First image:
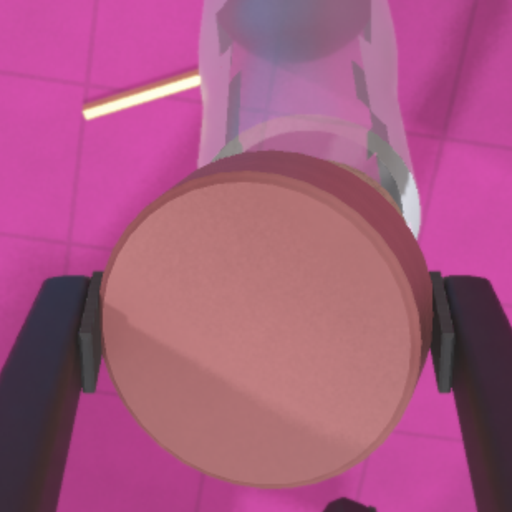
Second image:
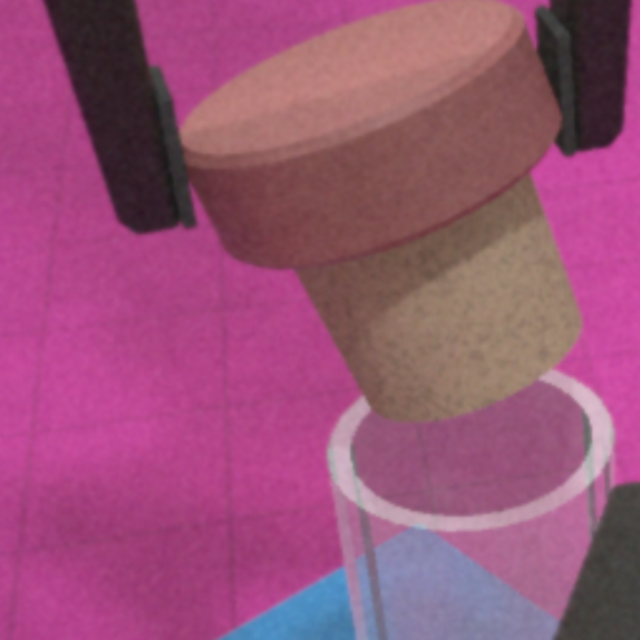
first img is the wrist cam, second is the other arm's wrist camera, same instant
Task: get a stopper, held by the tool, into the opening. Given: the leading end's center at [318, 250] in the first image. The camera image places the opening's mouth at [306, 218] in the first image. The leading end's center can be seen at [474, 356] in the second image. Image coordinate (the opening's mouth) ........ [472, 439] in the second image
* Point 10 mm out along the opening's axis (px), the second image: [464, 366]
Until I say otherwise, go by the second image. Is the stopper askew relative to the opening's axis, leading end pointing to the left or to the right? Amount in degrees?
Right, 17°
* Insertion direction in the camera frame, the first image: [0.00, -0.44, 0.90]
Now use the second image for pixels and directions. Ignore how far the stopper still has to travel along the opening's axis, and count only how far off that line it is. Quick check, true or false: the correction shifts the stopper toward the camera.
True
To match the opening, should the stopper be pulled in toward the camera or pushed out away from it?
Pulled in
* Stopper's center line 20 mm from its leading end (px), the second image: [402, 195]
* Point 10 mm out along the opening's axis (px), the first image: [308, 253]
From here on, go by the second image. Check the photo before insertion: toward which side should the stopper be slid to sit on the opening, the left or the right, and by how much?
The left, 1 mm
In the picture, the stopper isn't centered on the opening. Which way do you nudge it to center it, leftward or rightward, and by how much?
Leftward, 1 mm
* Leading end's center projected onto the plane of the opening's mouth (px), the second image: [481, 433]
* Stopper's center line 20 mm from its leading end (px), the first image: [282, 297]
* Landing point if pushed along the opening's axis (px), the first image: [316, 214]
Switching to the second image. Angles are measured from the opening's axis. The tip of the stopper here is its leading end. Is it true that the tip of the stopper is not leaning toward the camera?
No
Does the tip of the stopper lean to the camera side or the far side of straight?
It leans to the camera side, by 8°.
